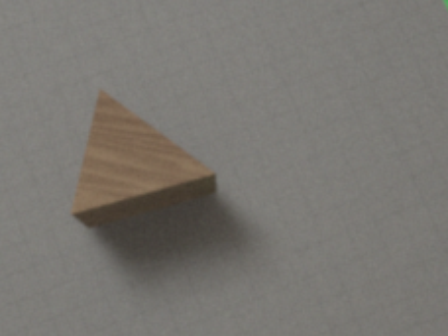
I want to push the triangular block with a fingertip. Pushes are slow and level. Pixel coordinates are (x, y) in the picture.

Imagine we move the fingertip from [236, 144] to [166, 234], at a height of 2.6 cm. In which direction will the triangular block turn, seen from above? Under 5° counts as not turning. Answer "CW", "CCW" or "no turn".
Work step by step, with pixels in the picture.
In the picture, it goes mostly down.
The center of mass is at [134, 168].
The push's line passes right of the center of mass.
Pushing down, right of the center of mass, turns it clockwise.
Answer: CW
